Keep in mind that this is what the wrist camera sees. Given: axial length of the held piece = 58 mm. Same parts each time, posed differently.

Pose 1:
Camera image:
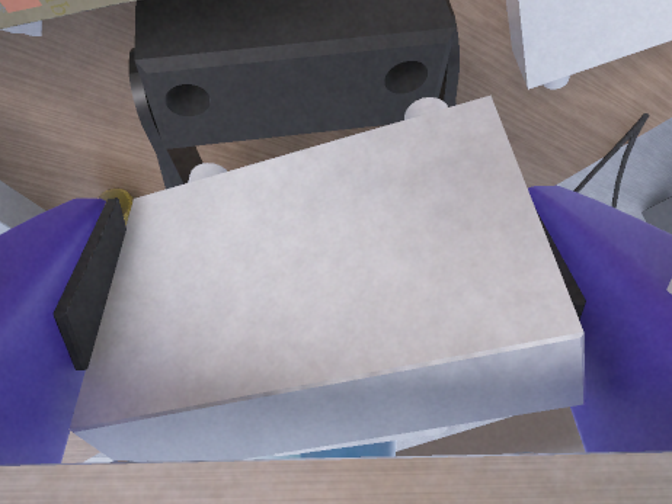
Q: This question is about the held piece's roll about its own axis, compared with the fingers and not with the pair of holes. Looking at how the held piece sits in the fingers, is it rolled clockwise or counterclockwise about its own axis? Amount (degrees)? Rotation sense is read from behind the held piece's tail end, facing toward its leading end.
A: 18° counterclockwise
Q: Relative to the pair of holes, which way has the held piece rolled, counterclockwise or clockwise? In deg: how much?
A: 18° counterclockwise
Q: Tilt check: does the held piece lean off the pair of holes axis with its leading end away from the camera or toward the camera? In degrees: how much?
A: 13° away
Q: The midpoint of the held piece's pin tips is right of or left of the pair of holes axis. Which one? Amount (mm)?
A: 1.1 mm right
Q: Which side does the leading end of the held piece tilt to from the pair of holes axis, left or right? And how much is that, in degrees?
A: 5° right
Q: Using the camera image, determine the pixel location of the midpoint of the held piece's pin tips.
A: (313, 147)
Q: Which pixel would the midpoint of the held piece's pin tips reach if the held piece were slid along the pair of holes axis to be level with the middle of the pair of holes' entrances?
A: (304, 98)

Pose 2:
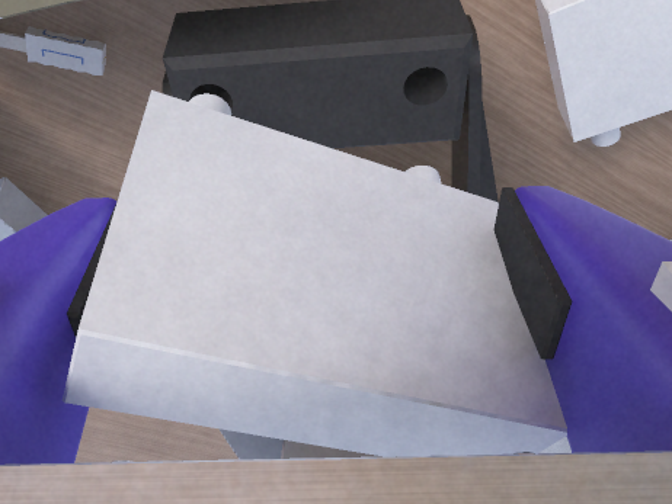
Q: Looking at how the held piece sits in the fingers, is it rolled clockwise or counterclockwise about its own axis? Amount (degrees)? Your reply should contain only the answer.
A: 24° clockwise
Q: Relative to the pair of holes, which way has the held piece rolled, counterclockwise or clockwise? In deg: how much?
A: 27° clockwise
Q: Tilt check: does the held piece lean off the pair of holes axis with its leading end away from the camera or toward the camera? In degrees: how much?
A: 0°
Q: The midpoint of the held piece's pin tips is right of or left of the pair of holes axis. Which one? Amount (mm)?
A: 0.1 mm right
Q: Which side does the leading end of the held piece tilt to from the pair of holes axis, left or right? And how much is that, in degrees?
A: 0°
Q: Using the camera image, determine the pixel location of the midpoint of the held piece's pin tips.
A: (319, 147)
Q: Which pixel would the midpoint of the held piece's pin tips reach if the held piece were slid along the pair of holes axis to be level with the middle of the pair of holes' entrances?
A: (318, 107)
